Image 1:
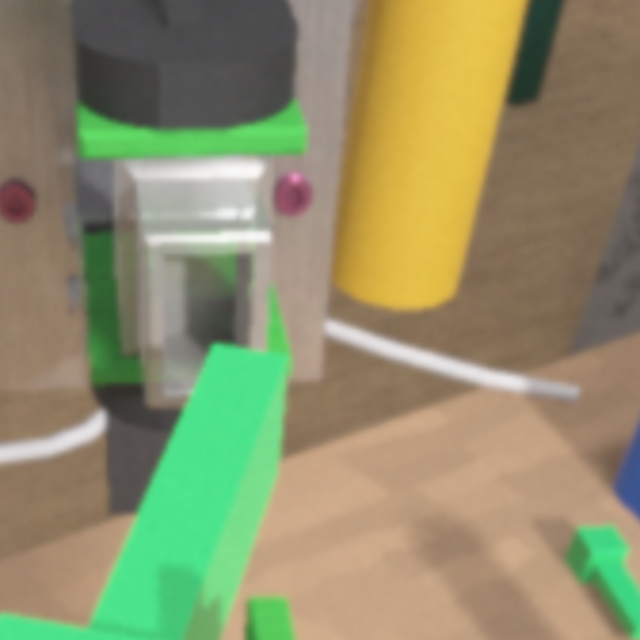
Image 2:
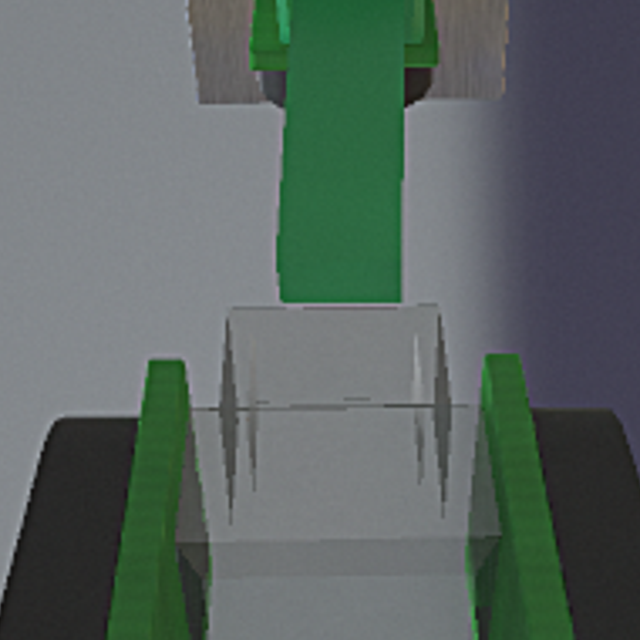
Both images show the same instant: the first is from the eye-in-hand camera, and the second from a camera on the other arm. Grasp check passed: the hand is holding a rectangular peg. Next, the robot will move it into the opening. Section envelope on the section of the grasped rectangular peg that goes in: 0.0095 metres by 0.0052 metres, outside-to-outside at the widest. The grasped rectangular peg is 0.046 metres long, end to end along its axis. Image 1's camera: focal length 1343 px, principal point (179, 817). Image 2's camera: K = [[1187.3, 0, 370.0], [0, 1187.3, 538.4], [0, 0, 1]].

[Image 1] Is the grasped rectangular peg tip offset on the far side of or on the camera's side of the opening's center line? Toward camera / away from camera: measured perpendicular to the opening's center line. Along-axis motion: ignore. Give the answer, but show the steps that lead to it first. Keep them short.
Image 1: tip at (246, 410), opening at (206, 326)
Image 2: tip at (340, 282), opening at (334, 361)
Let g be the gap along the axis, d the offset away from image 1's camera, and s the offset to the right in image 1
s ≈ 1.7 mm
In image 1 it looks 6.1 mm out along the axis: 0.45 g + 0.89 d - 0.02 s = 6.1
In image 2 it looks 5.9 mm out along the axis: 0.62 g - 0.16 d - 0.77 s = 5.9
Solving: g = 11.9 mm, d = 0.9 mm
Final answer: far side
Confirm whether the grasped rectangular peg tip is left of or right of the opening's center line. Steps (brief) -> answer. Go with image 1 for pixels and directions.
Tip at (246, 410), opening at (206, 326)
Gap along the axis ≈ 11.9 mm
Pushed straight in, it lands at (230, 332)
Its miss has a component of 22.4 px right
Scale that way ≈ 13.08 px/mm
Offset = 22.4 / 13.08 = 1.7 mm
Final answer: right
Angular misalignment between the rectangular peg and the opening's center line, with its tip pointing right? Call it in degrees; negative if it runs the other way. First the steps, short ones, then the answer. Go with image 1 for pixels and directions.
Tip at (246, 410)
20 mm back along its center line: (179, 584)
If it were straight, that would be at (281, 578)
The difference has a component of 101.5 px left
At about 16.43 px/mm, that's 101.5 / 16.43 = 6.2 mm
Its tail end leans asin(6.2 / 20) = 18° that way, so its tip points right
Final answer: 18
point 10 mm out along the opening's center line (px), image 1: (218, 391)
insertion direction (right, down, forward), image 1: [-0.07, -0.72, 0.69]
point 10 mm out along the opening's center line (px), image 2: (333, 276)
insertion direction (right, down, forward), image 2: [0.03, 0.73, -0.69]
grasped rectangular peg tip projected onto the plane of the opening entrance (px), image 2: (343, 382)
